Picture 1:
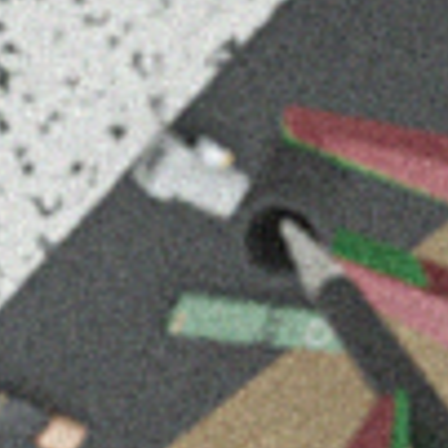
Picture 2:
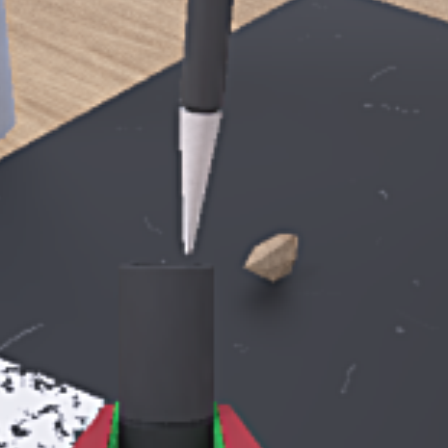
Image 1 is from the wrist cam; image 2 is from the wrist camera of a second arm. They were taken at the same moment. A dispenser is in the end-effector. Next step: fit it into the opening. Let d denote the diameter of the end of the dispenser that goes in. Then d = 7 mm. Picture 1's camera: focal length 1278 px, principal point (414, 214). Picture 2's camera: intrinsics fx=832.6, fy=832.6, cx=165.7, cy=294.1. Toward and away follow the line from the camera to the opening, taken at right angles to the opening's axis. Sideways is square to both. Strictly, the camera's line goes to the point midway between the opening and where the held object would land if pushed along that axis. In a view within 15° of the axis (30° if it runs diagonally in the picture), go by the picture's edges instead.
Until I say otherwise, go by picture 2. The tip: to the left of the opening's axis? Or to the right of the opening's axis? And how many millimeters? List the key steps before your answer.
Tip at (188, 251), opening at (166, 265)
Gap along the axis ≈ 2.5 mm
Pushed straight in, it lands at (188, 264)
Its miss has a component of 22.2 px to the right
Scale that way ≈ 5.53 px/mm
Offset = 22.2 / 5.53 = 4.0 mm
Answer: 4.0 mm right
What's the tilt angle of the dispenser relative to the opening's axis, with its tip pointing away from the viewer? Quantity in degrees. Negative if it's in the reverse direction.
23
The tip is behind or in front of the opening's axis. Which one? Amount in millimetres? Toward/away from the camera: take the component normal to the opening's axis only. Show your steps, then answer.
Picture 2: tip at (188, 251), opening at (166, 265)
Picture 1: tip at (286, 225), opening at (280, 241)
Let g be the gap along the axis, d the offset away from picture 2's camera, and s the offset to the right in picture 2
s ≈ 4.0 mm
In picture 2 it looks 2.5 mm out along the axis: 1.0 g + 0.04 d = 2.5
In picture 1 it looks 0.0 mm across the axis (right is positive): -1.0 d + 0.08 s = 0.0
Solving: g = 2.5 mm, d = 0.3 mm
Answer: 0.3 mm behind
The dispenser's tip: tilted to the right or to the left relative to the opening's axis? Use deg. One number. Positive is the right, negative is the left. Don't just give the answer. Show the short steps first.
Tip at (188, 251)
30 mm back along its center line: (203, 84)
If it were straight, that would be at (188, 82)
The difference has a component of 12.9 px to the right
At about 5.85 px/mm, that's 12.9 / 5.85 = 2.2 mm
Its tail end leans asin(2.2 / 30) = 4° that way, so its tip points to the left
Answer: -4
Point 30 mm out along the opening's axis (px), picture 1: (256, 310)
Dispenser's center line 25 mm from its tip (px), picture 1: (333, 290)
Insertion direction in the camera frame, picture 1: [0.02, -0.32, 0.95]
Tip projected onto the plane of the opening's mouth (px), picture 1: (288, 220)
